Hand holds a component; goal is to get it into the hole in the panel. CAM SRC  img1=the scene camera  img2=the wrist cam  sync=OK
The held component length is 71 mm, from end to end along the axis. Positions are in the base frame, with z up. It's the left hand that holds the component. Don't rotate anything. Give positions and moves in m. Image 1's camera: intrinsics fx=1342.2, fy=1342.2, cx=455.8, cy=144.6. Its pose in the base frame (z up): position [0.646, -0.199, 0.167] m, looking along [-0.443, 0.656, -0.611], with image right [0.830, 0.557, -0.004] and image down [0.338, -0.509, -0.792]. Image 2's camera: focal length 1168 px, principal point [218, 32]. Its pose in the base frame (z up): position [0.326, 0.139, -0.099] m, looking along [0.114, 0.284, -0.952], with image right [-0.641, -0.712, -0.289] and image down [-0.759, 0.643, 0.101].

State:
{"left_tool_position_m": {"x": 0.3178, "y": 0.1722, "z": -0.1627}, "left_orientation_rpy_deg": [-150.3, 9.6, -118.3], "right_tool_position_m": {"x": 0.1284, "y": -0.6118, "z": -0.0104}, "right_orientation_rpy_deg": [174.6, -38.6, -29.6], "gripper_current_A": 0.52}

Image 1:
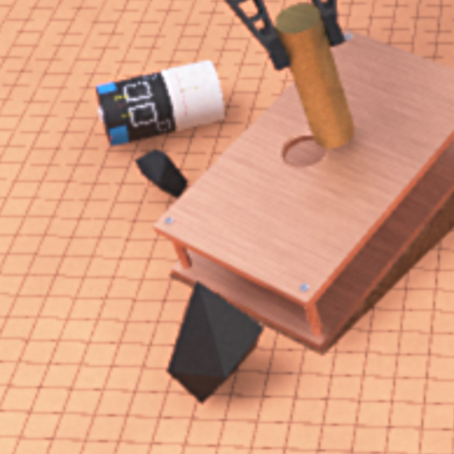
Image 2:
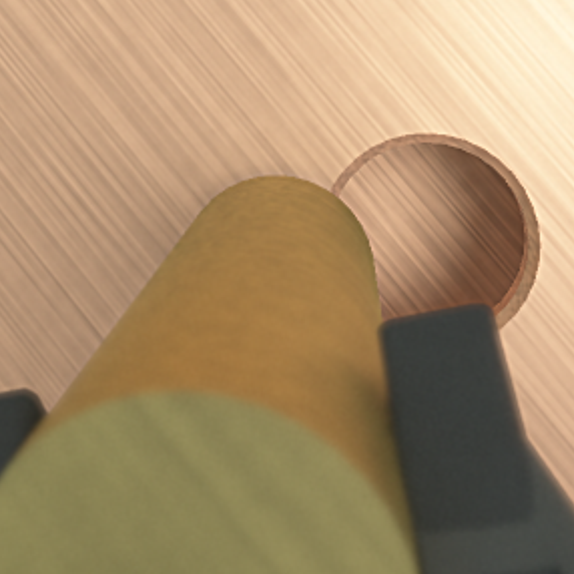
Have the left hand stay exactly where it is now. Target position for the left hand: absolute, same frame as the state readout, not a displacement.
{"x": 0.3178, "y": 0.1722, "z": -0.1627}
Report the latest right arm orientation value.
[174.6, -38.6, -29.6]
